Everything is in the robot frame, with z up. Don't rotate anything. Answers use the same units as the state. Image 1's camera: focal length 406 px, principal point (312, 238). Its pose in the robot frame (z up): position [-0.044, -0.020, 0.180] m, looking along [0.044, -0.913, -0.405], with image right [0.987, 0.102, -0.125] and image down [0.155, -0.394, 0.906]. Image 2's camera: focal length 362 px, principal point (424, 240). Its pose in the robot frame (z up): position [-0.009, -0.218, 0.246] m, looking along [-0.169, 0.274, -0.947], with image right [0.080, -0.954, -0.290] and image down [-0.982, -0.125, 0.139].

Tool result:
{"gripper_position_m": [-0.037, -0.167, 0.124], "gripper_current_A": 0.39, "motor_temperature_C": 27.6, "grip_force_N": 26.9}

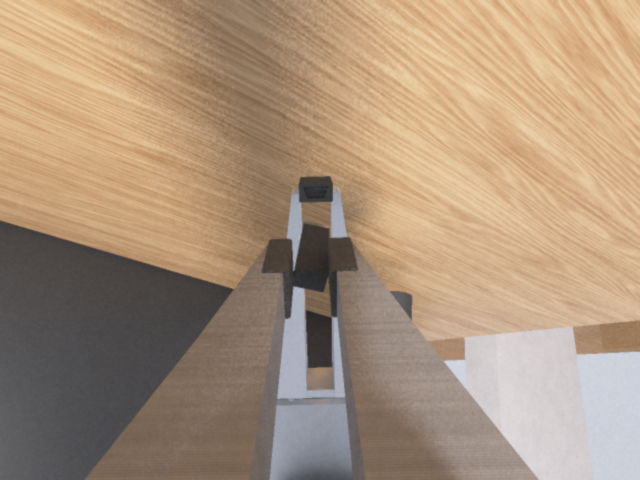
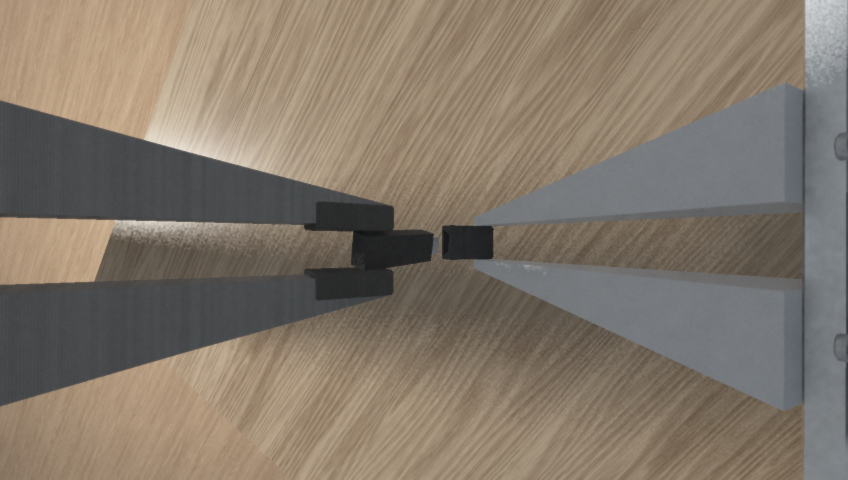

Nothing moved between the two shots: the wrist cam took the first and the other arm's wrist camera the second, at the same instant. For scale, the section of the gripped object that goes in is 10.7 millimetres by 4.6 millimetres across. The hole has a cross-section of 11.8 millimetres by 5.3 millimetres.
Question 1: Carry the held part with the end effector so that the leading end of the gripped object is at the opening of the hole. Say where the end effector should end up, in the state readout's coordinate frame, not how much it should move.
[-0.039, -0.168, 0.106]
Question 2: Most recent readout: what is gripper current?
0.39 A
